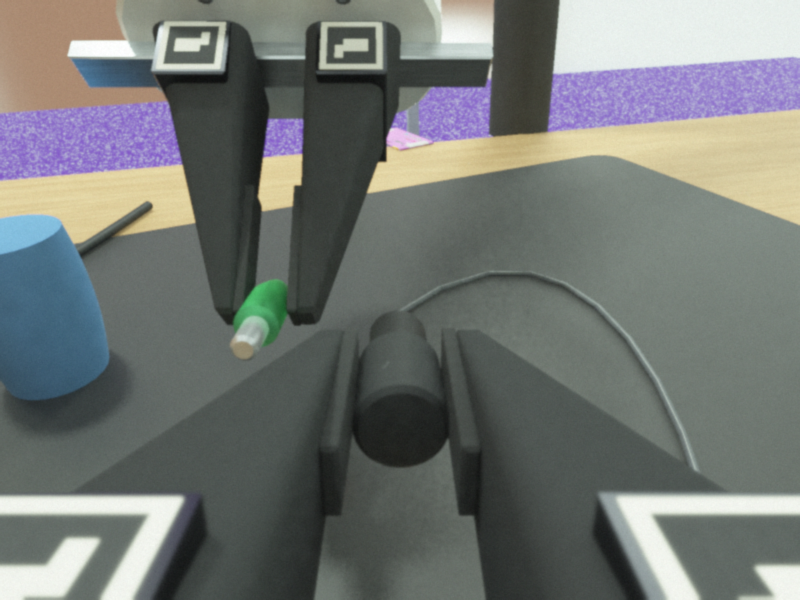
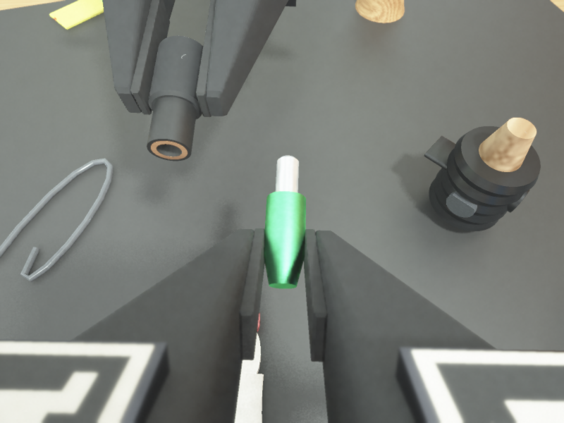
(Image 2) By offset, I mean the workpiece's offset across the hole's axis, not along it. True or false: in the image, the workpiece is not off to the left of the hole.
True
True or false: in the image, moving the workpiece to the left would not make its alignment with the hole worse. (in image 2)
True
